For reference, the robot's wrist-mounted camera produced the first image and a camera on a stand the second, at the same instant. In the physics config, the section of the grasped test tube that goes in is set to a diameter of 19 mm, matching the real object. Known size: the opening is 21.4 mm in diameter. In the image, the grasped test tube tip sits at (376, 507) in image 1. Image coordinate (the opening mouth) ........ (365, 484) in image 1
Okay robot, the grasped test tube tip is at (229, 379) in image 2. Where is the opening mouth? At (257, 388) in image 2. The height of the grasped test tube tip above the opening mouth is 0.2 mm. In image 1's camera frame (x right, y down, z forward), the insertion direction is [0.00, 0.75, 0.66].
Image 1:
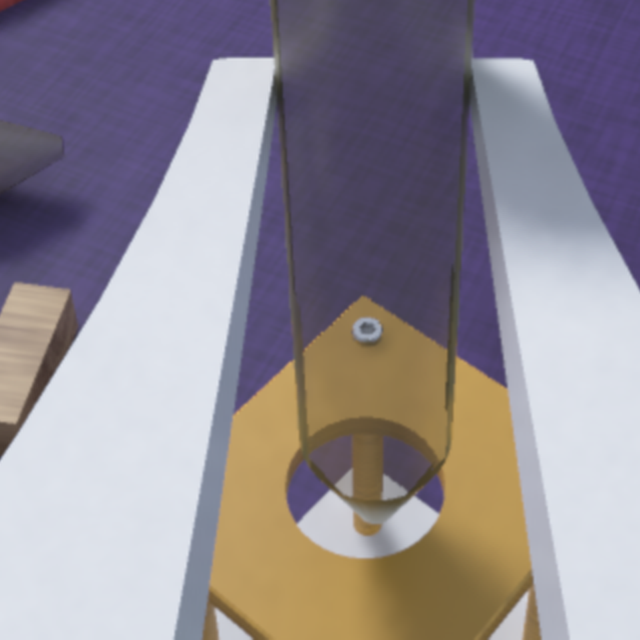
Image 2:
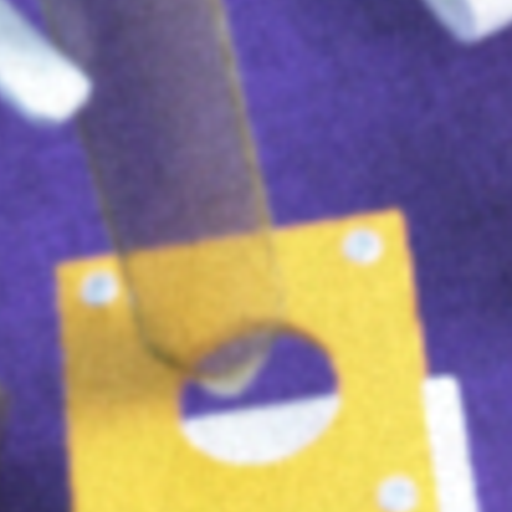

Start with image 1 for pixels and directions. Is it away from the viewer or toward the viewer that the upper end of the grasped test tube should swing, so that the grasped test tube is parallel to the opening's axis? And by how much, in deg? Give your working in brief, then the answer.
If it were straight, the grasped test tube would be seen about 32° from end-on
It's seen about 32° from end-on
Its upper end leans 32 - 32 = 0°
So: 0 degrees
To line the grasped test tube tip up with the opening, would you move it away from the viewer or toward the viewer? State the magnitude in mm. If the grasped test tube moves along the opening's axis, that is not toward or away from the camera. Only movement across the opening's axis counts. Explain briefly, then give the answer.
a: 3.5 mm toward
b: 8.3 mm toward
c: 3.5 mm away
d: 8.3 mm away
Image 1: lower end at (376, 507), opening at (365, 484)
Image 2: lower end at (229, 379), opening at (257, 388)
Let g be the gap along the axis, d the offset away from image 1's camera, and s the offset to the right in image 1
s ≈ 1.4 mm
In image 1 it looks -2.9 mm out along the axis: 0.54 g + 0.84 d - 0.01 s = -2.9
In image 2 it looks 2.0 mm out along the axis: 0.52 g - 0.72 d - 0.46 s = 2.0
Solving: g = 0.2 mm, d = -3.5 mm
So: c
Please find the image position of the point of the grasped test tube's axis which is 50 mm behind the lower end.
(374, 257)
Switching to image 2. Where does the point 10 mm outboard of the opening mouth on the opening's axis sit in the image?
(246, 348)
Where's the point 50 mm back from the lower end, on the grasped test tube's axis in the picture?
(172, 159)
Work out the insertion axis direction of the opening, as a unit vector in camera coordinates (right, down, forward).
[0.02, 0.58, 0.82]
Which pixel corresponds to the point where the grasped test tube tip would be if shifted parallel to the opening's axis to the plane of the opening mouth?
(229, 380)
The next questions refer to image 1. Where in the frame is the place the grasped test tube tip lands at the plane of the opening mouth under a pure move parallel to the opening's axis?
(376, 508)
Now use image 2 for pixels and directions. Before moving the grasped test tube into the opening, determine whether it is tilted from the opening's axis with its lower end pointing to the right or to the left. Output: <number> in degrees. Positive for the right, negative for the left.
0
